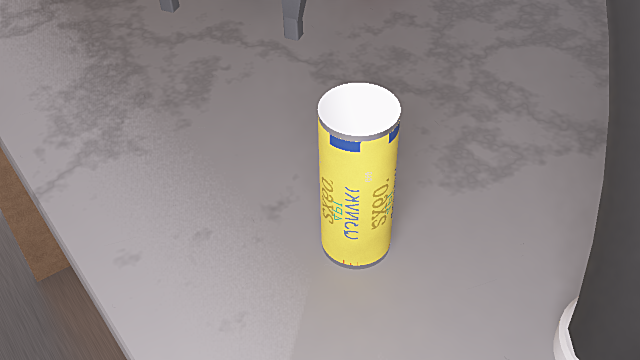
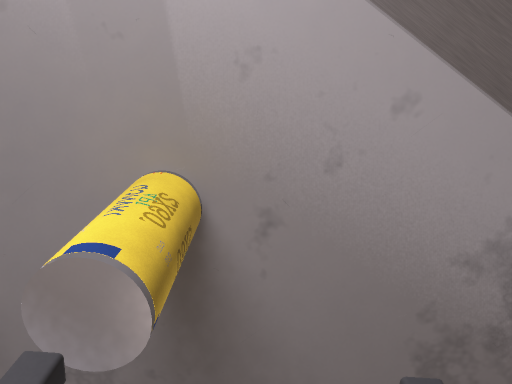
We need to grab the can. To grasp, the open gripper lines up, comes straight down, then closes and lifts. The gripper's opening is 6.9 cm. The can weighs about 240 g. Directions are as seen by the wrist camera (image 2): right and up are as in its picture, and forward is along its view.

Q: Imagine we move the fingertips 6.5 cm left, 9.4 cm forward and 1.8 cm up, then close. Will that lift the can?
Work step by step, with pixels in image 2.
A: Open fingertips: (12, 234) and (172, 244)
Their height above the table: 11.5 cm
Way in: clear.
The fingers overlap it by 1.9 cm from their tips.
They meet a corner or a slope.
That's too steep for friction to hold.
Answer: No.
